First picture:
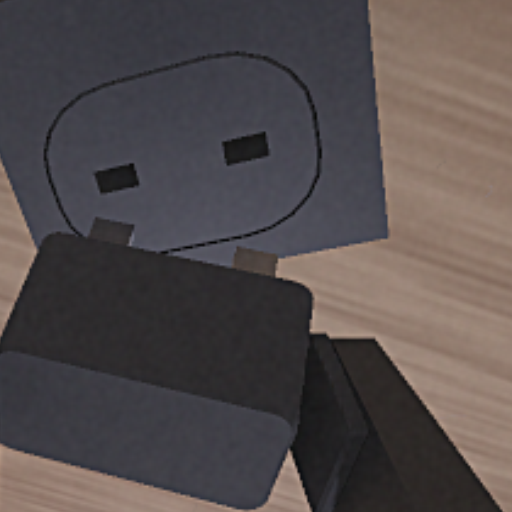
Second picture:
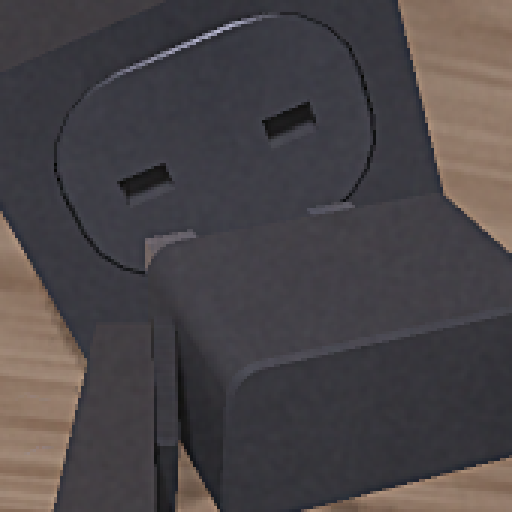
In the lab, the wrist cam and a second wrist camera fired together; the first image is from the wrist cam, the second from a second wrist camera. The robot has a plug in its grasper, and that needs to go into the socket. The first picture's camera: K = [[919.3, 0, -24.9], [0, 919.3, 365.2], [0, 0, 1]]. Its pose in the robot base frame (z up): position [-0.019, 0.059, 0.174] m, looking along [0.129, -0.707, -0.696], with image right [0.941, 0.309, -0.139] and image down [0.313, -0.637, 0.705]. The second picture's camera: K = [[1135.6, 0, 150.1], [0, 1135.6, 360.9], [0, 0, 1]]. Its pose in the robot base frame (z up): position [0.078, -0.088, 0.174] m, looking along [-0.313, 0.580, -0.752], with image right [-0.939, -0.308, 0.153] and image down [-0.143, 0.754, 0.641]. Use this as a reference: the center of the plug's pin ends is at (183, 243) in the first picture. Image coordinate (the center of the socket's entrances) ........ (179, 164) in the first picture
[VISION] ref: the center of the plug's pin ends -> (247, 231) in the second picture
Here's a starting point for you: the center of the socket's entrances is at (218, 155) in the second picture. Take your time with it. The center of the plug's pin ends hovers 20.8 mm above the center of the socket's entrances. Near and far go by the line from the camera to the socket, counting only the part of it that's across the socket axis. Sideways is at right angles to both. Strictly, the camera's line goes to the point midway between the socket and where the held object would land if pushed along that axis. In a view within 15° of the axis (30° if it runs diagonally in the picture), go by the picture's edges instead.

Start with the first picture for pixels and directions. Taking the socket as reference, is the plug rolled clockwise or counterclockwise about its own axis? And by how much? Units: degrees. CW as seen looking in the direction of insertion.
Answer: 21° clockwise
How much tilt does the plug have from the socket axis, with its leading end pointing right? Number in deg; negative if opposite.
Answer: 11
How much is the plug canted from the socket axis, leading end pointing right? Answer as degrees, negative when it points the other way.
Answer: 11
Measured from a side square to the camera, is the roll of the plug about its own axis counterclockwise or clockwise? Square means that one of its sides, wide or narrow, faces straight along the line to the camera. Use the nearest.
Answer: counterclockwise
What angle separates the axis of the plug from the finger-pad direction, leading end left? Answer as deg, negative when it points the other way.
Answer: -19
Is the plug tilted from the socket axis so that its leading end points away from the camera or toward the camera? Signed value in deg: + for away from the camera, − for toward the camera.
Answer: -1
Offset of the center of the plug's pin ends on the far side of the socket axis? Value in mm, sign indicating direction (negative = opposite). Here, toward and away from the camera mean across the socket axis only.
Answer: 1.0
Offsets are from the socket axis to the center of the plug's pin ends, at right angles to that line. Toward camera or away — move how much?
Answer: 1.0 mm toward the camera.
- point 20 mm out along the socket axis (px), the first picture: (181, 235)
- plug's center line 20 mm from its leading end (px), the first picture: (159, 331)
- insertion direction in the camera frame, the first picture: [0.14, -0.70, 0.70]
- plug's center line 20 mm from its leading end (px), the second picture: (315, 315)
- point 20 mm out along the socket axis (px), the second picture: (248, 233)
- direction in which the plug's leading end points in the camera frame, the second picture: [-0.33, -0.57, 0.75]
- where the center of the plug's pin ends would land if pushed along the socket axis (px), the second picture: (215, 149)
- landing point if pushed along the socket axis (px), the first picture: (181, 169)
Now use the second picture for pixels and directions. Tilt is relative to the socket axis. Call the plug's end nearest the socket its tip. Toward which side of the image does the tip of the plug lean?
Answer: Left
